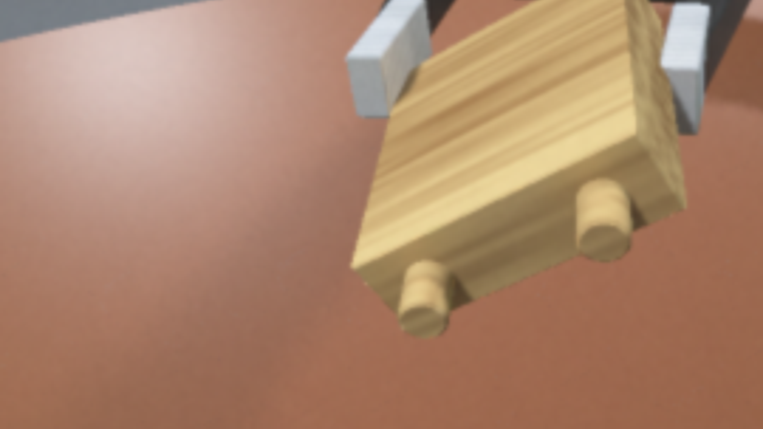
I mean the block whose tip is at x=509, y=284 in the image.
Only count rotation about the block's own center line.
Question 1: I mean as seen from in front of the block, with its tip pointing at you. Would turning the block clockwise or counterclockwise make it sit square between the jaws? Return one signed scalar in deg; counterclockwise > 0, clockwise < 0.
-27
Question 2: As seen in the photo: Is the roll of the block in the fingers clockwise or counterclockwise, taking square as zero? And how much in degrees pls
Counterclockwise, 27°
